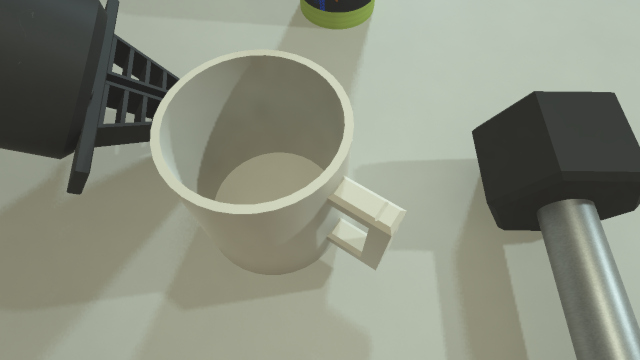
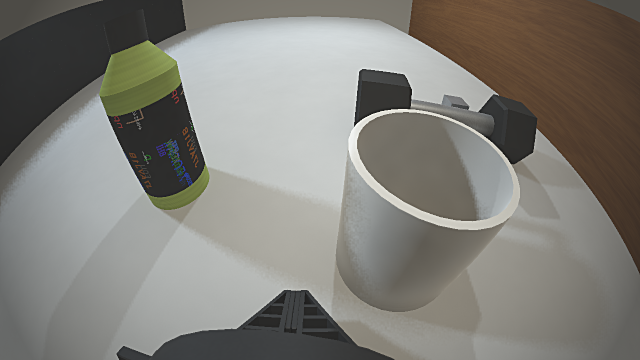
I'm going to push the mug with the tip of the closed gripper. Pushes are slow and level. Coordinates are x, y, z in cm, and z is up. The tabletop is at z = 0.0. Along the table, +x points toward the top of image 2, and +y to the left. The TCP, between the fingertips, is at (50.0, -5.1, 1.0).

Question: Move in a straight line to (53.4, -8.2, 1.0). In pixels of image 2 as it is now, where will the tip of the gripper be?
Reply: (351, 248)

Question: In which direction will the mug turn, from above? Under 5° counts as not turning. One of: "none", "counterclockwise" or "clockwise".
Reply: clockwise
